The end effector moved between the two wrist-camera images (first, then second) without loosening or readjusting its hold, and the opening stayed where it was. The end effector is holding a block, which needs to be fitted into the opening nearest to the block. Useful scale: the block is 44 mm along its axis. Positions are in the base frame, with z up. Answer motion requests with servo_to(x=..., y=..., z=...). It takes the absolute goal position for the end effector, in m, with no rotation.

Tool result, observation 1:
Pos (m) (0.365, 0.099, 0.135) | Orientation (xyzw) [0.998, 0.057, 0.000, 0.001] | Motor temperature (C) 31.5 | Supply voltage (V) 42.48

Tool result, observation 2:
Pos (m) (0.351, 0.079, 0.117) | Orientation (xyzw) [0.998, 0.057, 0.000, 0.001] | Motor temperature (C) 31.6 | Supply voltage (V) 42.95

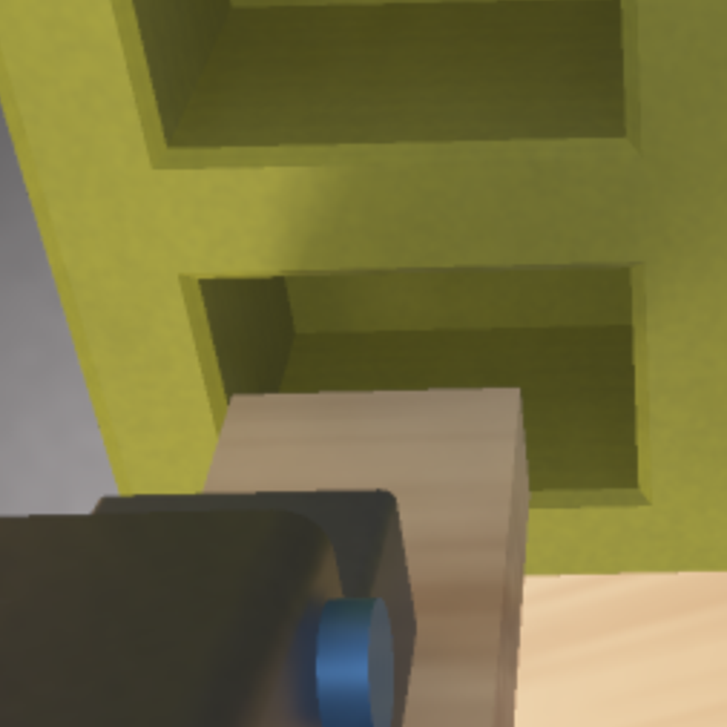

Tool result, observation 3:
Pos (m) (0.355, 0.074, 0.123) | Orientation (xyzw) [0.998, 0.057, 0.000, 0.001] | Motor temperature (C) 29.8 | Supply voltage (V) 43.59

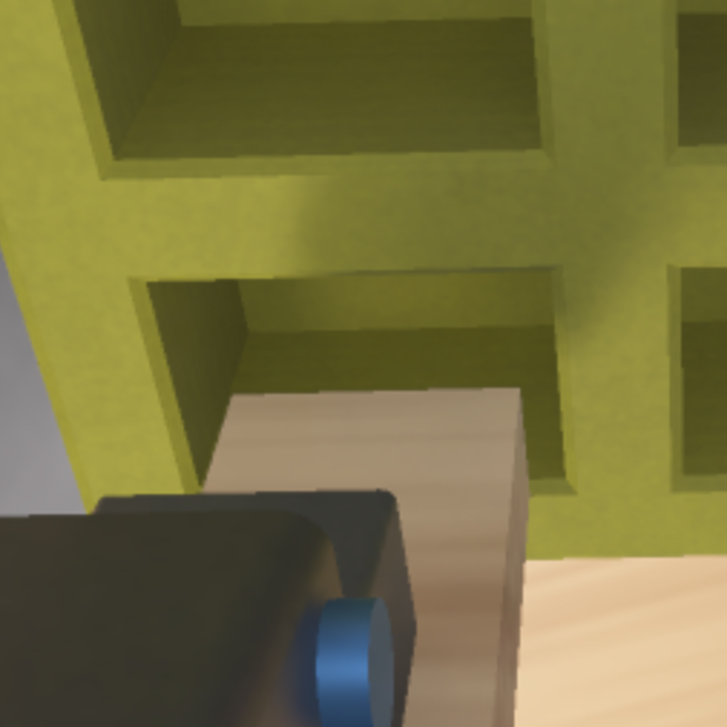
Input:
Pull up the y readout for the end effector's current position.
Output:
0.074 m
